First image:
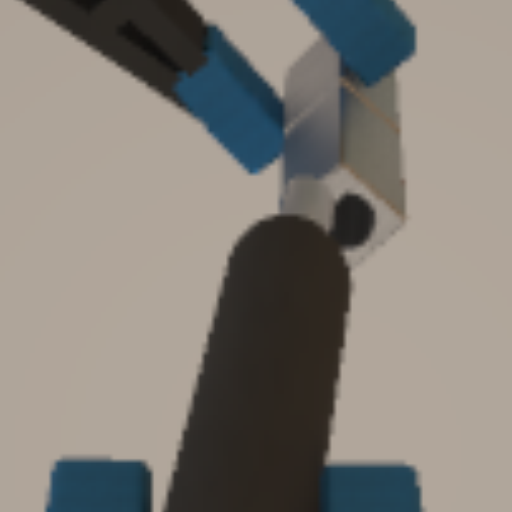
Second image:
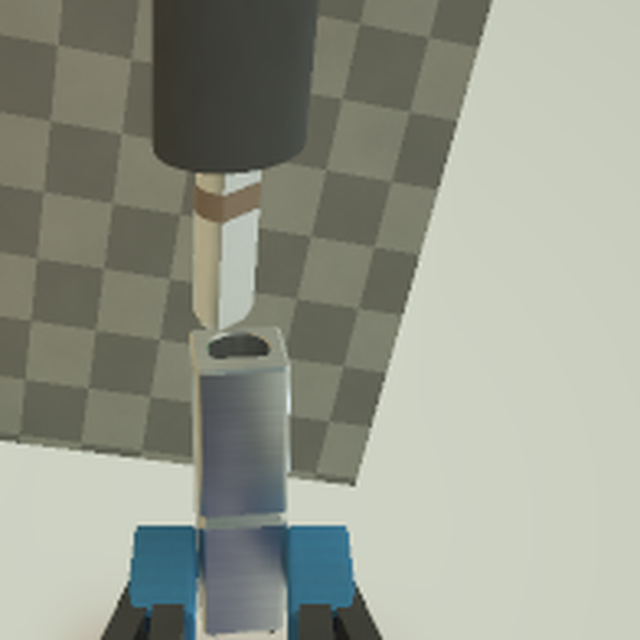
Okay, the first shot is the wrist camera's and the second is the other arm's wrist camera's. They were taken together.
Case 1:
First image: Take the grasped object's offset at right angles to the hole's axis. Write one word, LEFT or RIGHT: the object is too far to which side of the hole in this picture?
LEFT
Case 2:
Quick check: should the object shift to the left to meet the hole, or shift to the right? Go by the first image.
It should shift to the right.
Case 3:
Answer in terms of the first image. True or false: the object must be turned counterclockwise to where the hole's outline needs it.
False
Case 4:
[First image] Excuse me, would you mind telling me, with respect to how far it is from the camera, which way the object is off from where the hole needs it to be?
Too near the camera
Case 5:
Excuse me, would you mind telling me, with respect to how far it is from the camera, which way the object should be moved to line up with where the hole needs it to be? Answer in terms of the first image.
Farther from the camera
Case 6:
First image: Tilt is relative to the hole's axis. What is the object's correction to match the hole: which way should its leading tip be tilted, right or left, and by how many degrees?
Left, 5 degrees
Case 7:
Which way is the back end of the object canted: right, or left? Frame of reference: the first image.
It's canted left.
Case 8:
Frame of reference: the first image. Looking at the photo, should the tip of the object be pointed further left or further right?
It should be pointed further left.
